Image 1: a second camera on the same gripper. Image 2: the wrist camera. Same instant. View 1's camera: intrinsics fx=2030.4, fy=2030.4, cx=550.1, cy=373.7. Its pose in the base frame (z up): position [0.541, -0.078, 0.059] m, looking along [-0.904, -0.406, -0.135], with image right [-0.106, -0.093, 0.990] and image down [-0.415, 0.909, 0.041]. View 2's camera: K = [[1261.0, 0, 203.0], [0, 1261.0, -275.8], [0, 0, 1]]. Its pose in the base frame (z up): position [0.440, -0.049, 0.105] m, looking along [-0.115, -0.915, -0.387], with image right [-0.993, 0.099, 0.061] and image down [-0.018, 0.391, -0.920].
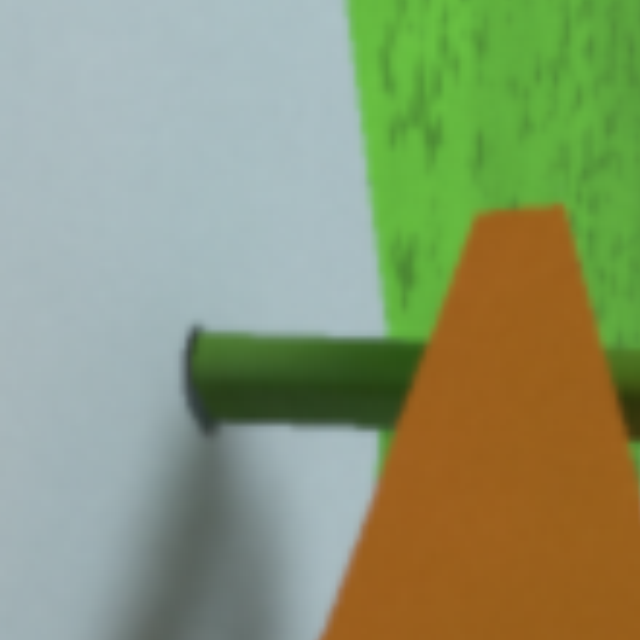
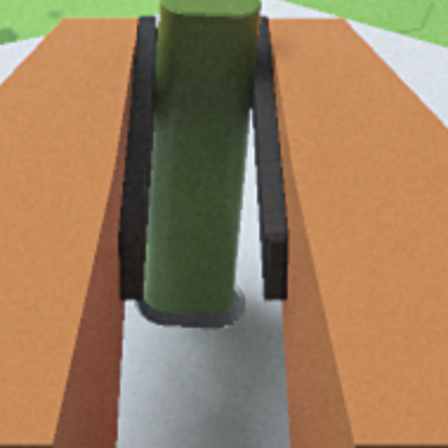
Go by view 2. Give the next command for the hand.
It's lined up and straight, so push it straight in.
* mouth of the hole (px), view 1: (204, 383)
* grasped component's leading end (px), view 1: (207, 377)
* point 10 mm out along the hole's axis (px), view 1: (360, 389)
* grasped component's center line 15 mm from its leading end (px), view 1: (442, 387)
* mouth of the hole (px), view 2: (190, 300)
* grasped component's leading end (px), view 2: (188, 295)
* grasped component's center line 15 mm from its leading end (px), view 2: (199, 154)
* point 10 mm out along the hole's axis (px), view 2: (197, 208)
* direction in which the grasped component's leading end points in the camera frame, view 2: [-0.06, 0.92, 0.39]
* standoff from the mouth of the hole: 0.2 mm
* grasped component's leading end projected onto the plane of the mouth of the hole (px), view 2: (188, 296)
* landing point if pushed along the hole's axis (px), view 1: (204, 377)
